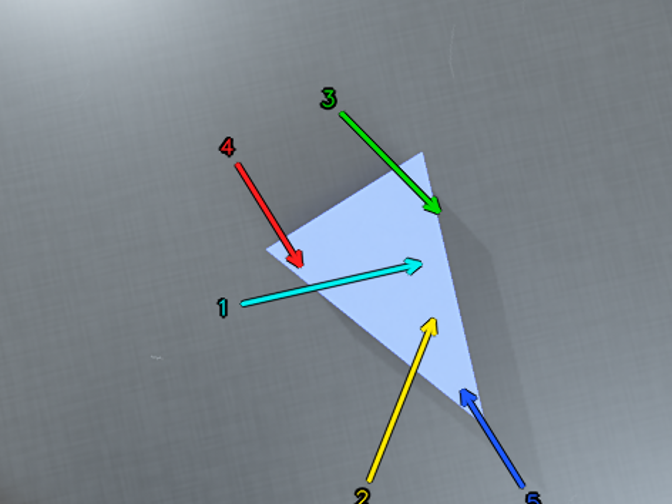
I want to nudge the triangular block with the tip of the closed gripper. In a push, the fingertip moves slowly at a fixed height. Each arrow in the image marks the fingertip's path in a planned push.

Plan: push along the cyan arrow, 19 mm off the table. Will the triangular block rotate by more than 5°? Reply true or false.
true
